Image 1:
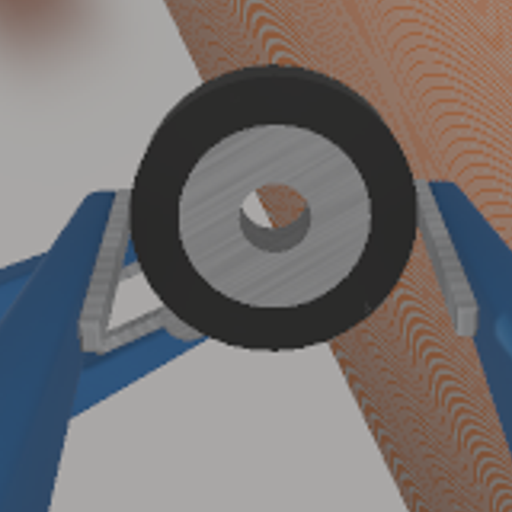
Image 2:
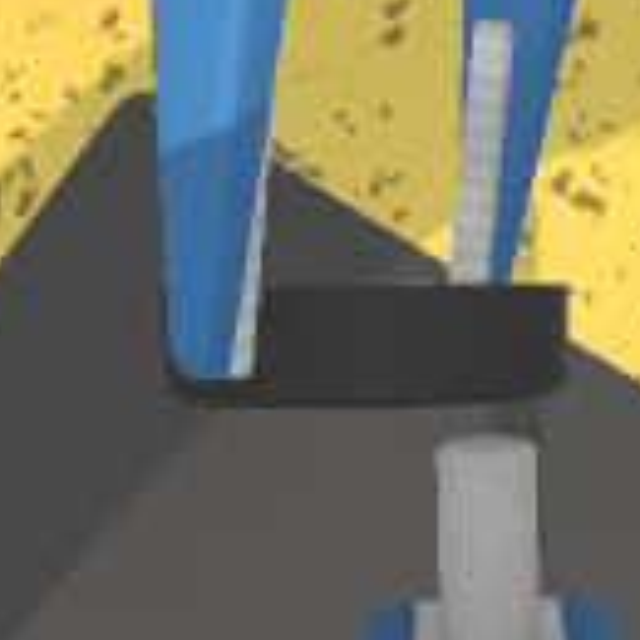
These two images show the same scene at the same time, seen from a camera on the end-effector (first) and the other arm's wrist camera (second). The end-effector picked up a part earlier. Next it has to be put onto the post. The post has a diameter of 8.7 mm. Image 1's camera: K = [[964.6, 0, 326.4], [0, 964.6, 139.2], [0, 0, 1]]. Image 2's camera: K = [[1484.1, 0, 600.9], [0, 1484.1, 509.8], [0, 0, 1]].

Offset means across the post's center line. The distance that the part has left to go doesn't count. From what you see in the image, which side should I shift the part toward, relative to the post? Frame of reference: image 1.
The left
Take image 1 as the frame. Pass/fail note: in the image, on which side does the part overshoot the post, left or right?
Right
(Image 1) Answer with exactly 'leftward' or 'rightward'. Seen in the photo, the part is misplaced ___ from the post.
rightward
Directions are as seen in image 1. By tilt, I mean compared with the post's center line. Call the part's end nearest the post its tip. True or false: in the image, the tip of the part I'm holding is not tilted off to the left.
False
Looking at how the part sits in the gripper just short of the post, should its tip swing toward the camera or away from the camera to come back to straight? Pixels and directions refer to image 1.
Its tip should swing 2° toward the camera.
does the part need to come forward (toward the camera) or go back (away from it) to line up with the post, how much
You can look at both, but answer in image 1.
back, 22.7 mm
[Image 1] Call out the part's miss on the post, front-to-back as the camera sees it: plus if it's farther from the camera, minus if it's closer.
-22.7 mm
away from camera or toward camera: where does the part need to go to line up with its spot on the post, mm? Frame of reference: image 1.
away from camera, 22.7 mm
